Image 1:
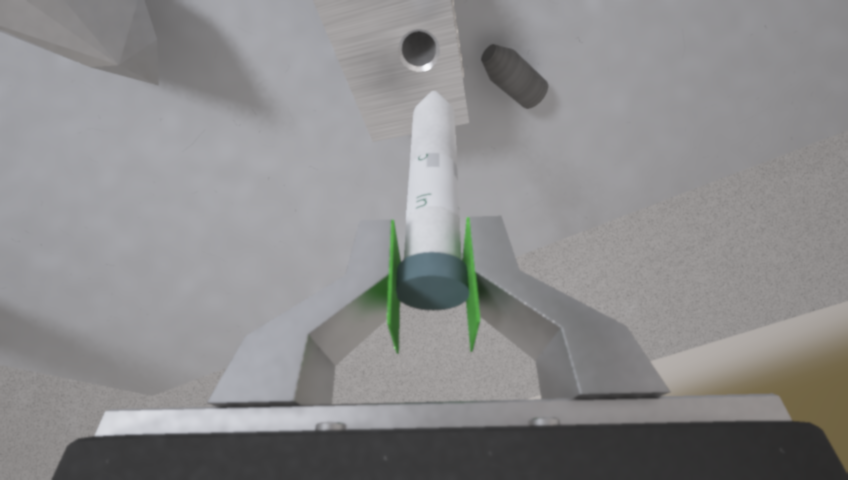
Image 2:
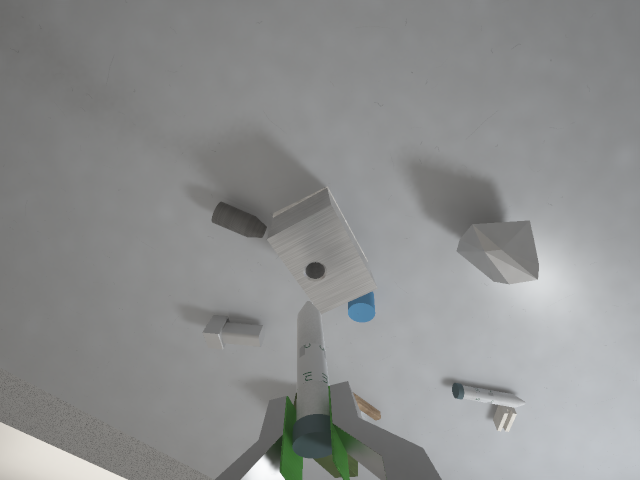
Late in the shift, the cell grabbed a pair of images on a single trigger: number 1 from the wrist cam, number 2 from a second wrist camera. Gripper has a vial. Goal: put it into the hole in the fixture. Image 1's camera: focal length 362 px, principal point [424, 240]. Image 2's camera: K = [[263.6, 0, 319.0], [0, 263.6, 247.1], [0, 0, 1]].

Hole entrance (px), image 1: [419, 51]
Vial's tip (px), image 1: [434, 95]
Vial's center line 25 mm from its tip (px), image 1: [433, 135]
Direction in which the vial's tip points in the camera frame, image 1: [0.02, -0.80, 0.59]
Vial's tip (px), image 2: [308, 303]
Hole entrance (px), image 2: [315, 271]
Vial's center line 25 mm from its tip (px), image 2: [310, 329]
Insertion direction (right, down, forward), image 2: [-0.04, -0.46, 0.89]
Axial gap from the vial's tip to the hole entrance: 37 mm
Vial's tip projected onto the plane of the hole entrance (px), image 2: [308, 274]
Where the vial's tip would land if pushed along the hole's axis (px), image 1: [431, 49]
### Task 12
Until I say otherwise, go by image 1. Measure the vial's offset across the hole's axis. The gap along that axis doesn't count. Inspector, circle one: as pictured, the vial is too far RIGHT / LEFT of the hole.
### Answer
Right
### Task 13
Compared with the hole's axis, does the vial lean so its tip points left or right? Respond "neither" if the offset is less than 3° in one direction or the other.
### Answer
neither
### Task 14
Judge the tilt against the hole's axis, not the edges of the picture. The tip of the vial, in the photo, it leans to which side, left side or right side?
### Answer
right
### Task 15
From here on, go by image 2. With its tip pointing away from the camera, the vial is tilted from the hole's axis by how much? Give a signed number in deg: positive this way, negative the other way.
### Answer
1
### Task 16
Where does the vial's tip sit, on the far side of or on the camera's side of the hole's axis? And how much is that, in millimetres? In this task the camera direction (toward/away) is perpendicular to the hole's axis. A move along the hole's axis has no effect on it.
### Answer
2 mm to the far side
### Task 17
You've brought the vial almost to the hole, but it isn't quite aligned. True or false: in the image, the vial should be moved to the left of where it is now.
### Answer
False
